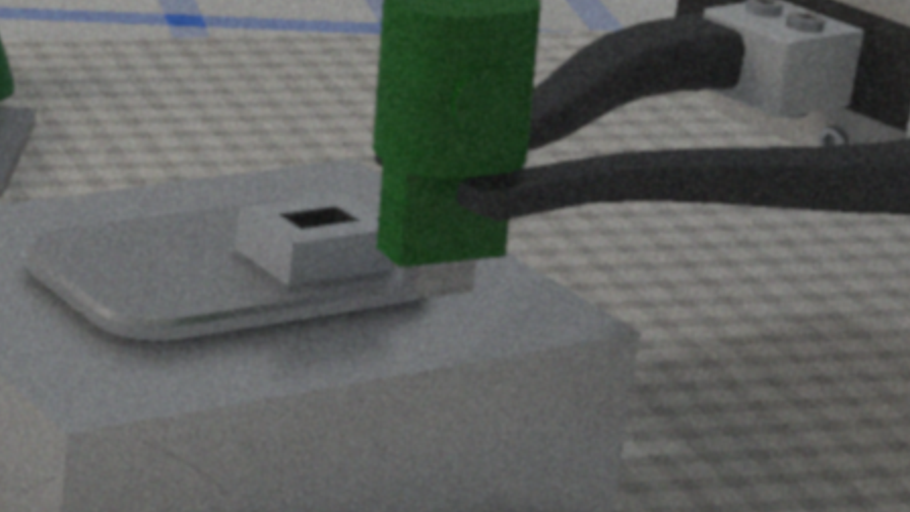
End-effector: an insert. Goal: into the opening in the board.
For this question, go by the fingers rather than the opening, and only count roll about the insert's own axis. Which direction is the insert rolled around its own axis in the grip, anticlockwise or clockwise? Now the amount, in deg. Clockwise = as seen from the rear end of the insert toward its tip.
Clockwise, 17 deg
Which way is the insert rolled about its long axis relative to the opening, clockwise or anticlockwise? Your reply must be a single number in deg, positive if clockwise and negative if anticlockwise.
10
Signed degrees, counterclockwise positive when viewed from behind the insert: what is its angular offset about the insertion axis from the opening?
-10
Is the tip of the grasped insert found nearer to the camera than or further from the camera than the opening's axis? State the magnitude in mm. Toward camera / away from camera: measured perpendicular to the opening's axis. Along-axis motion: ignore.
Nearer, 31 mm
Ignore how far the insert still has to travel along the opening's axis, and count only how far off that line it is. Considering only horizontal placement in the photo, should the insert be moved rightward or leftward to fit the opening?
It should be moved leftward.
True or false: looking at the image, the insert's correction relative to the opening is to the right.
False
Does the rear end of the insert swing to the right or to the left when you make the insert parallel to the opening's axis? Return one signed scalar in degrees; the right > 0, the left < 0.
2
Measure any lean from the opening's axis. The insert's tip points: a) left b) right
b
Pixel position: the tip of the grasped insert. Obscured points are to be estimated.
(437, 289)
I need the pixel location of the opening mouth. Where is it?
(319, 217)
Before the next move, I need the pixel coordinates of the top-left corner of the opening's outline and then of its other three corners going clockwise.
(281, 214), (336, 206), (357, 220), (302, 228)
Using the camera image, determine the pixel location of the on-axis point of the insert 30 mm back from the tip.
(455, 71)
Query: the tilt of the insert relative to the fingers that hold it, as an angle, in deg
93 deg
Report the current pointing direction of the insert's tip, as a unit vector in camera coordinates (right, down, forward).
[-0.02, 0.93, 0.35]
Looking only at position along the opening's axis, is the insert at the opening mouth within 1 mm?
No
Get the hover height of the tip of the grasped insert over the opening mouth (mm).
4 mm
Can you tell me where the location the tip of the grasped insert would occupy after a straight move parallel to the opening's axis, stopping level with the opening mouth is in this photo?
(434, 316)
